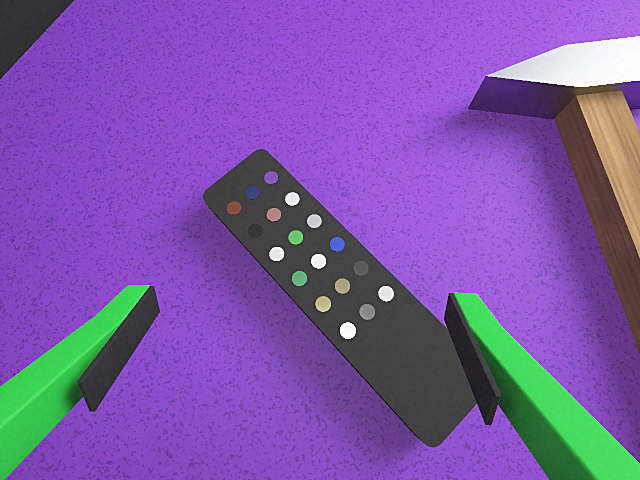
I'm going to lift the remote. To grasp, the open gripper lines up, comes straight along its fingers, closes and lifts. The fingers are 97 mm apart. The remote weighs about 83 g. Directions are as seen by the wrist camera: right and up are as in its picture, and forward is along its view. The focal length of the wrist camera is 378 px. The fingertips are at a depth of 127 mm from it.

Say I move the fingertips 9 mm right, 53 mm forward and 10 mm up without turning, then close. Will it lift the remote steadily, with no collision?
No
